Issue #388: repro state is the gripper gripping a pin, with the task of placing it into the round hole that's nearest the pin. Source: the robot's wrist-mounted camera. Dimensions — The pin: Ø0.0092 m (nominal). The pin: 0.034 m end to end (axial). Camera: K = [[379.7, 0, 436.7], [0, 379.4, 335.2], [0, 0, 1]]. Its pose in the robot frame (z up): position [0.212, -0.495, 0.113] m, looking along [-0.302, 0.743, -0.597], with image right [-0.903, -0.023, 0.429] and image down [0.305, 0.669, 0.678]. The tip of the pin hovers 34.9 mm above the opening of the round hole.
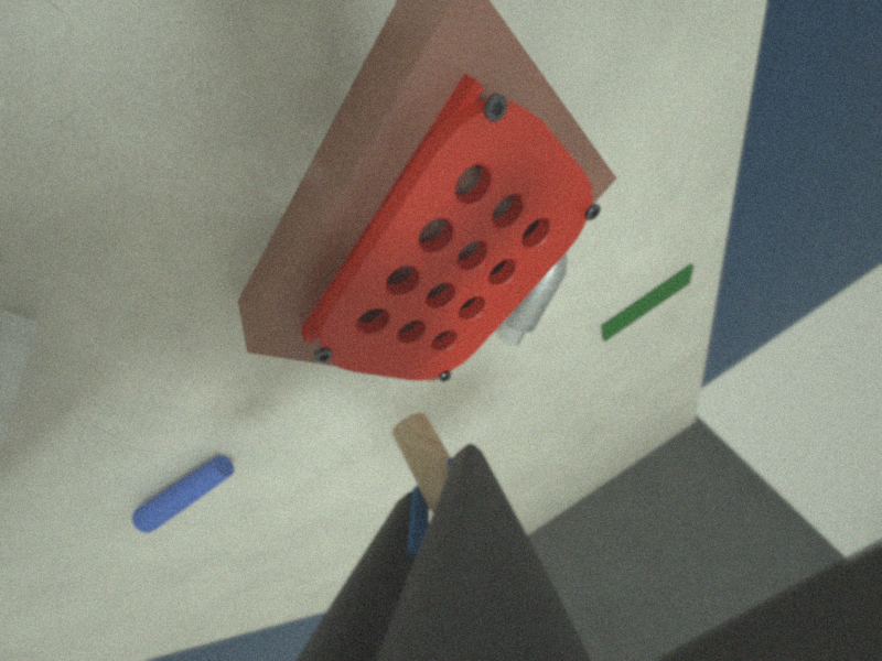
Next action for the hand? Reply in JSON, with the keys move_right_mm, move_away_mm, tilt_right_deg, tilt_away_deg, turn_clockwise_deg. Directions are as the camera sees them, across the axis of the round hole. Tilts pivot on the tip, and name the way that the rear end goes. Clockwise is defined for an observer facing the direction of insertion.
{"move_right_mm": 3.4, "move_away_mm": -0.2, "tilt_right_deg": -3, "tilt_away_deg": -1, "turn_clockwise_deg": 0}
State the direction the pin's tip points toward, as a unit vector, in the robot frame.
[0.06, -0.01, -1.00]
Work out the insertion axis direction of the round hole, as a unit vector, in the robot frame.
[0.00, 0.00, -1.00]
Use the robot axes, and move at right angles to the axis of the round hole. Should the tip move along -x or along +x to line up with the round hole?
-x
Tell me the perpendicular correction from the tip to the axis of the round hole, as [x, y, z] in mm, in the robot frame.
[-3.3, -0.8, 0.0]
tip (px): [409, 425]
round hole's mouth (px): [374, 322]
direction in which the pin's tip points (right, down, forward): [-0.48, -0.66, 0.57]
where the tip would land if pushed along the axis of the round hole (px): [363, 328]
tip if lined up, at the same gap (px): [422, 418]
